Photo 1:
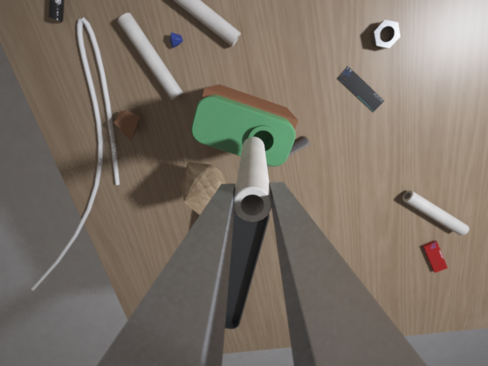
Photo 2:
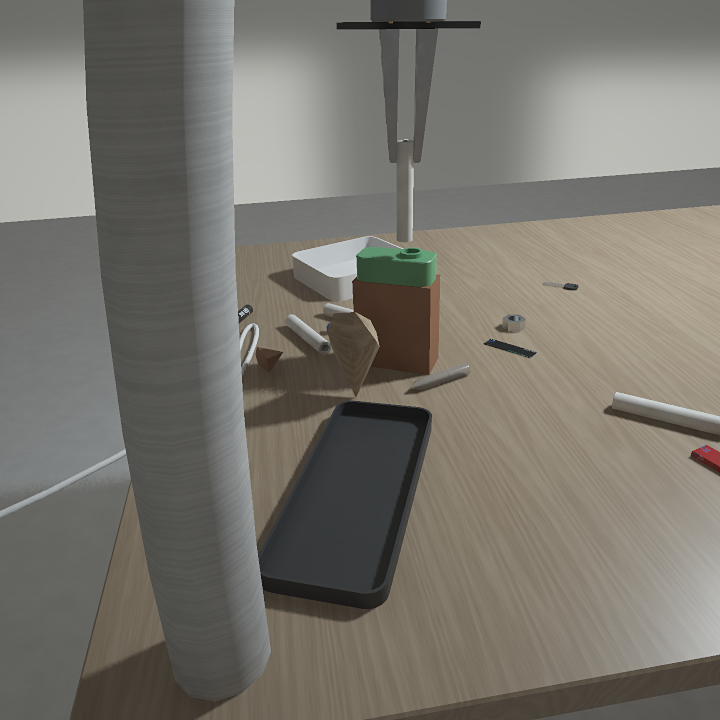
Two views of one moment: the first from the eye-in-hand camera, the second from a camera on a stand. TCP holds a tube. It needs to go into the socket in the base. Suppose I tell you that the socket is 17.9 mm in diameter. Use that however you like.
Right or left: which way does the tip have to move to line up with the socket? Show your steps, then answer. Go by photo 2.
Tip at (404, 239), socket at (411, 251)
Gap along the axis ≈ 13.5 mm
Pushed straight in, it lands at (404, 251)
Its miss has a component of 7.0 px left
Scale that way ≈ 0.92 px/mm
Offset = 7.0 / 0.92 = 7.6 mm
Final answer: Right
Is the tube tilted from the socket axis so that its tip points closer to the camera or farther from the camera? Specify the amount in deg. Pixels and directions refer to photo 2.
0 deg
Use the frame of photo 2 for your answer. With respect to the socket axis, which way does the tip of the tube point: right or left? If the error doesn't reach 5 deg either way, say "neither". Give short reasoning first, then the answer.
Tip at (404, 239)
50 mm back along its center line: (404, 193)
If it were straight, that would be at (404, 193)
The difference has a component of 0.5 px right
At about 0.96 px/mm, that's 0.5 / 0.96 = 0.5 mm
Its back end leans asin(0.5 / 50) = 1° that way, so its tip points left
Final answer: neither
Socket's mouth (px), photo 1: (262, 141)
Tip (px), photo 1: (253, 147)
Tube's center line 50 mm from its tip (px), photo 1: (253, 168)
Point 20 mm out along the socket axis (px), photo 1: (263, 146)
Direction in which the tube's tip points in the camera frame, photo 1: [0.04, -0.37, 0.93]
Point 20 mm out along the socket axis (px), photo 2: (411, 233)
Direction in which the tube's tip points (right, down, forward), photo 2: [0.03, 0.88, 0.47]
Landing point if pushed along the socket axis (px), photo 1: (253, 143)
